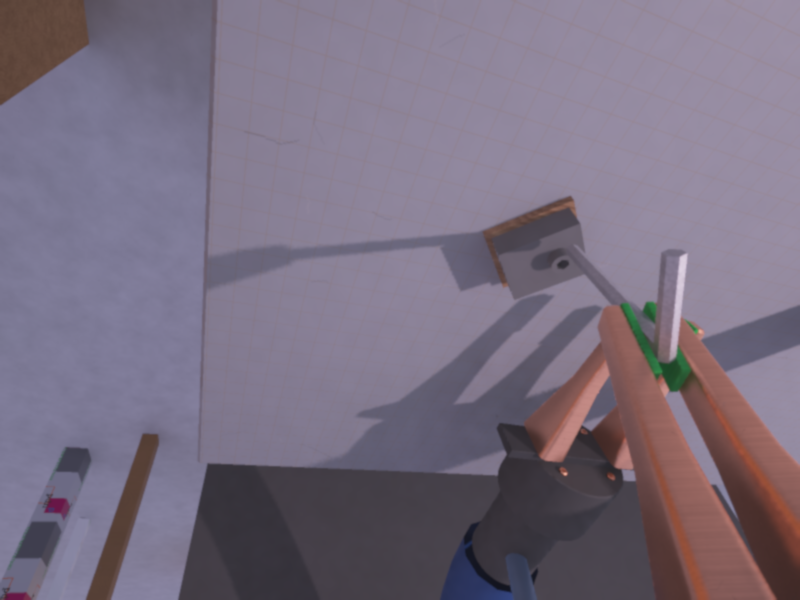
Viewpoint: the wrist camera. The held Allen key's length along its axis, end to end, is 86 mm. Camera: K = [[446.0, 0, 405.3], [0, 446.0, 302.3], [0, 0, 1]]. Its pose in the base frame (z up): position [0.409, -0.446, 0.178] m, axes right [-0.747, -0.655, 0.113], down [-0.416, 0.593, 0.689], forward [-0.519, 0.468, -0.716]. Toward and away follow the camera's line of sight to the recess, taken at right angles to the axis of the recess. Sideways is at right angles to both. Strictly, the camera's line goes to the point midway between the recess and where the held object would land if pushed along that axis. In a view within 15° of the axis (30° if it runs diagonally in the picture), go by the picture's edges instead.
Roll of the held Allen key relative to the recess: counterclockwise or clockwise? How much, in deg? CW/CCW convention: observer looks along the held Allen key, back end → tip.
Hard to tell from this view: probably between 27° clockwise and 1° counterclockwise. A closer look or another angle would help.
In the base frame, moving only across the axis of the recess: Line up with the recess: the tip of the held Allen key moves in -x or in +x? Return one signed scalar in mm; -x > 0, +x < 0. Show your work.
Move right ≈ -6.6 mm, along [-0.22, -0.97, 0.00]
Move away from the camera ≈ 9.7 mm, along [-0.97, 0.22, 0.00]
x: -6.6 × -0.22 + 9.7 × -0.97 = -8.0 mm
=> 8.0
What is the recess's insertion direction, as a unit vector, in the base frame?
[0.00, 0.00, -1.00]
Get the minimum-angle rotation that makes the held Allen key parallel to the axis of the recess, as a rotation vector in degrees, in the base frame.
[-8, -17, 0]
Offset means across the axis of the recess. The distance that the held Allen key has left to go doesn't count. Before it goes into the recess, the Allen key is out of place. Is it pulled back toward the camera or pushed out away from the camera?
Pulled back
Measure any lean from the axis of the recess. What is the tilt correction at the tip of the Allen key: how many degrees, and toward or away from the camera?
19° toward the camera
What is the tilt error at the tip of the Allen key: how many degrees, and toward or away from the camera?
19° away from the camera
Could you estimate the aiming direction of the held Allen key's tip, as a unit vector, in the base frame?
[-0.29, 0.14, -0.95]
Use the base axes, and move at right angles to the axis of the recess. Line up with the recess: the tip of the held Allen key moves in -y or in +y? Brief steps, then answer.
Move right ≈ -6.6 mm, along [-0.22, -0.97, 0.00]
Move away from the camera ≈ 9.7 mm, along [-0.97, 0.22, 0.00]
y: -6.6 × -0.97 + 9.7 × 0.22 = 8.5 mm
=> +y
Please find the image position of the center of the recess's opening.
(562, 264)
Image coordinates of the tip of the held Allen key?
(571, 249)
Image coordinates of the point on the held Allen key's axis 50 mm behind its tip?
(617, 298)
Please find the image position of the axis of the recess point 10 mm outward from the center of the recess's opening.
(571, 278)
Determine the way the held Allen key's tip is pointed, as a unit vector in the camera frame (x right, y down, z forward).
[0.02, -0.45, 0.90]
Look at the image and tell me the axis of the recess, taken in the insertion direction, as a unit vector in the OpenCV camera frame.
[-0.11, -0.69, 0.72]
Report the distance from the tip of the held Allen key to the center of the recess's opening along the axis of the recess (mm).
3.7 mm
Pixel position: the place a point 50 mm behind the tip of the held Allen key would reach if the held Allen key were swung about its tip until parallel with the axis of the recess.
(623, 331)
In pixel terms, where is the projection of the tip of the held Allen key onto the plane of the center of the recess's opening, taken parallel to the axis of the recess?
(568, 244)
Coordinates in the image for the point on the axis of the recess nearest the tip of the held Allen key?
(565, 269)
